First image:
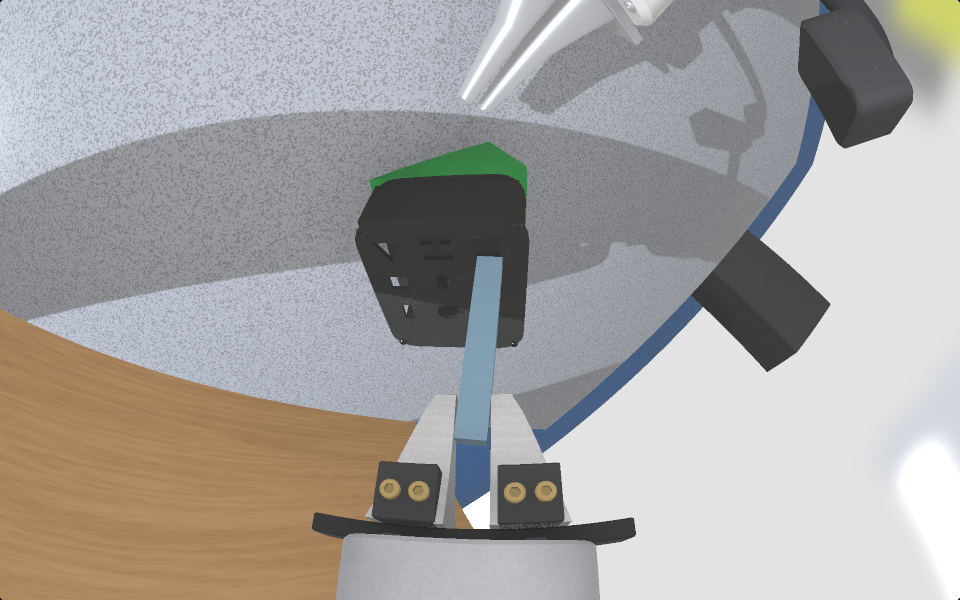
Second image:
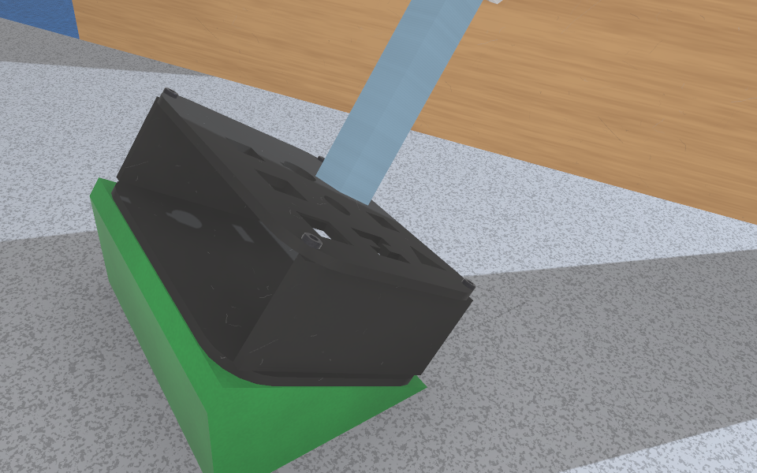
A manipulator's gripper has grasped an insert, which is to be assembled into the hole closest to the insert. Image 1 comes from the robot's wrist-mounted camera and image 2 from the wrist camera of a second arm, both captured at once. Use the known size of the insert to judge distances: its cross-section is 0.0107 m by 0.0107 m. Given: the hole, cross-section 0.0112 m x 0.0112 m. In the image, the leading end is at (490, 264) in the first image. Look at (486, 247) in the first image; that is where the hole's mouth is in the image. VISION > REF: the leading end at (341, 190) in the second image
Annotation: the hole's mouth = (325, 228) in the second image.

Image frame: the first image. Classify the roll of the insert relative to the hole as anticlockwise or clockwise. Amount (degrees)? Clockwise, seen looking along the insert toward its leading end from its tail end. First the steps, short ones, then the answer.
Across its leading end, its midline runs from (477, 263) to (502, 265)
Matched to the hole, that would run from (477, 264) to (502, 265)
So it's rolled about 2° clockwise
Answer: Clockwise, 2 deg

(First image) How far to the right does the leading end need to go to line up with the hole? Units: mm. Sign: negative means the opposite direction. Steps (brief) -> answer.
Leading end at (490, 264), hole at (486, 247)
Gap along the axis ≈ 10.9 mm
Pushed straight in, it lands at (490, 247)
Its miss has a component of 4.2 px to the right
Scale that way ≈ 2.21 px/mm
Offset = 4.2 / 2.21 = 1.9 mm
Answer: -1.9

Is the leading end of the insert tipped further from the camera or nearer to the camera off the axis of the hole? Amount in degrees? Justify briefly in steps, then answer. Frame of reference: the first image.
If it were straight, the insert would be seen about 44° from end-on
It's seen about 51° from end-on
Its tail end leans 51 - 44 = 7° further from the camera, so its leading end points nearer to the camera
Answer: Nearer, 7 deg

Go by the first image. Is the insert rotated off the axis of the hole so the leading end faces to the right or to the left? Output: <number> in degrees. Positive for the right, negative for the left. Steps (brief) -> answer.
Leading end at (490, 264)
50 mm back along its center line: (478, 373)
If it were straight, that would be at (484, 366)
The difference has a component of 6.1 px to the left
At about 2.86 px/mm, that's 6.1 / 2.86 = 2.1 mm
Its tail end leans asin(2.1 / 50) = 2° that way, so its leading end points to the right
Answer: 2
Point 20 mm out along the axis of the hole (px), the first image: (484, 279)
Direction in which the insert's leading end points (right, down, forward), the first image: [0.10, -0.83, 0.55]
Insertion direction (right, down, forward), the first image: [0.05, -0.76, 0.64]
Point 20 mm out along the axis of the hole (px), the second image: (365, 162)
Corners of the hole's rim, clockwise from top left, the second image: (298, 212), (328, 222), (351, 244), (321, 235)
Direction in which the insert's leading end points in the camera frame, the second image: [-0.49, 0.87, 0.10]
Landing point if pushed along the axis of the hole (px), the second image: (319, 226)

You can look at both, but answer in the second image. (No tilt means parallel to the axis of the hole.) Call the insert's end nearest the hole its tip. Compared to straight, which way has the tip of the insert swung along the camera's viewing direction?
Toward the camera

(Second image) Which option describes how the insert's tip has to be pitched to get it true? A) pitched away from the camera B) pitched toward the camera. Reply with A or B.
A
